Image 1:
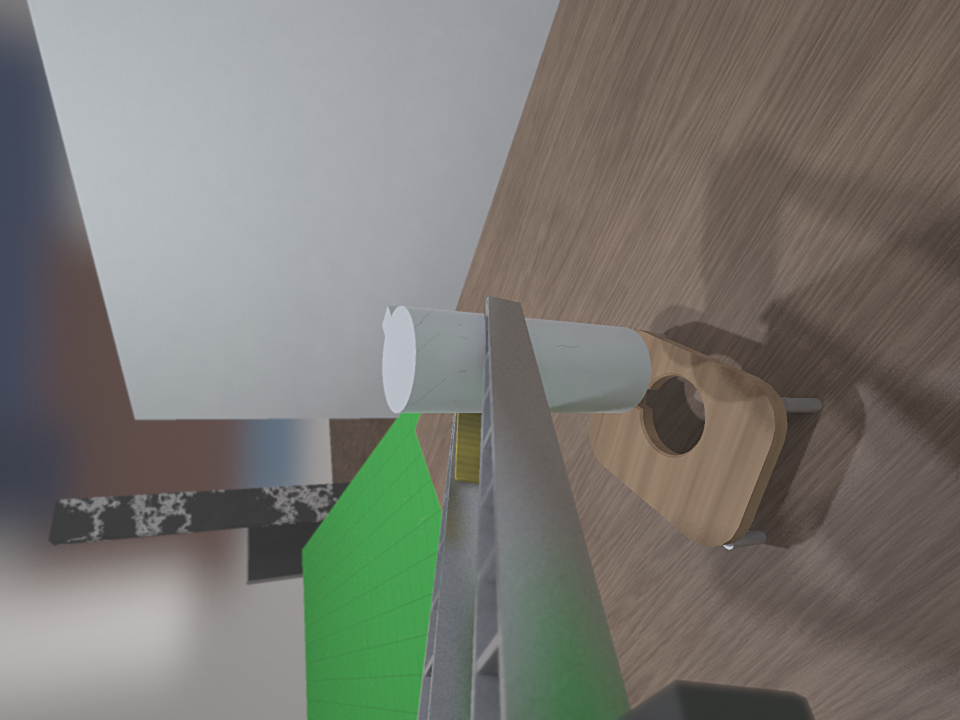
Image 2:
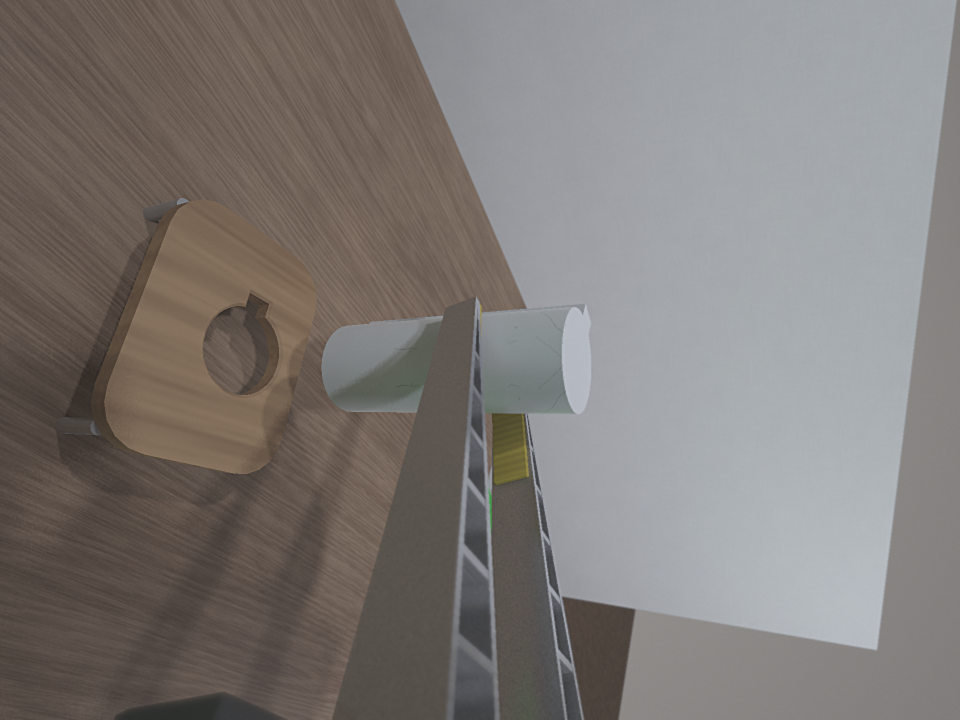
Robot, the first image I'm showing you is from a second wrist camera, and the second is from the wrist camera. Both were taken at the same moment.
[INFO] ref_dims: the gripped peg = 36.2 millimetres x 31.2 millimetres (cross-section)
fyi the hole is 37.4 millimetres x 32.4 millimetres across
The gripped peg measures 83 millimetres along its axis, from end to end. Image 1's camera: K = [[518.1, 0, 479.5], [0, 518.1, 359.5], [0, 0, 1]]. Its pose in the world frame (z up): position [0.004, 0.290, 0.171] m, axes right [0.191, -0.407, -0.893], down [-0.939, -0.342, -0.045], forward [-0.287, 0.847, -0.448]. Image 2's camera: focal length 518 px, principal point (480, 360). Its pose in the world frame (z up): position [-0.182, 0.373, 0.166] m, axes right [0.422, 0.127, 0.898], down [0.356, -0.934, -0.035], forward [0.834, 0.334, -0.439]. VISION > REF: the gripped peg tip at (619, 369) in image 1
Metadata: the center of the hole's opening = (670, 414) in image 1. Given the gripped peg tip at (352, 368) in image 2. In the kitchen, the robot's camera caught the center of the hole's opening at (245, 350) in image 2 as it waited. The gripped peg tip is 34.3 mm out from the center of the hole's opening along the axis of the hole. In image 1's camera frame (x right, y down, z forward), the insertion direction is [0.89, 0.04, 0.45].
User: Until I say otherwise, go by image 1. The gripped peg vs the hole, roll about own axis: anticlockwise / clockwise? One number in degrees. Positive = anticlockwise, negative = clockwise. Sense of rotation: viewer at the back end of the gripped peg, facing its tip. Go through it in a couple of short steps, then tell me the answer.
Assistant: Across its tip, its midline runs from (599, 399) to (641, 337)
Matched to the hole, that would run from (607, 408) to (630, 329)
So it's rolled about 23° clockwise
=> -23
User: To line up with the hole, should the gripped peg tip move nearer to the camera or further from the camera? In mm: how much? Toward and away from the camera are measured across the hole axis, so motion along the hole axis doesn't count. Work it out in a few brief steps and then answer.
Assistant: Image 1: tip at (619, 369), hole at (670, 414)
Image 2: tip at (352, 368), hole at (245, 350)
Let g be the gap along the axis, d the offset away from image 1's camera, and s the offset downward in image 1
s ≈ -16.8 mm
In image 1 it looks 16.8 mm out along the axis: 0.68 g + 0.73 d + 0.04 s = 16.8
In image 2 it looks 8.9 mm across the axis (down is positive): -1.0 d - 0.04 s = 8.9
Solving: g = 34.5 mm, d = -8.2 mm
=> further, 8.2 mm
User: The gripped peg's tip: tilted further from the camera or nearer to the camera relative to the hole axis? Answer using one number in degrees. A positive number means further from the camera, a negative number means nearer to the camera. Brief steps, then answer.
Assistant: If it were straight, the gripped peg would be seen about 48° from end-on
It's seen about 48° from end-on
Its back end leans 48 - 48 = 0°
=> 0
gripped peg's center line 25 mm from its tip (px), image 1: (562, 367)
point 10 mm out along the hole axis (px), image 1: (651, 414)
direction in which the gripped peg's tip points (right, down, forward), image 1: [0.89, 0.04, 0.45]
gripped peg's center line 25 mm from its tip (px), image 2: (410, 366)
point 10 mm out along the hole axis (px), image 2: (265, 349)
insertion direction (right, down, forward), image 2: [-0.90, 0.04, 0.44]
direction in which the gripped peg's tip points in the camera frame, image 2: [-0.90, 0.04, 0.44]
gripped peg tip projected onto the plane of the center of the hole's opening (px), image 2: (283, 371)
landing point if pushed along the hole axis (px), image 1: (686, 373)
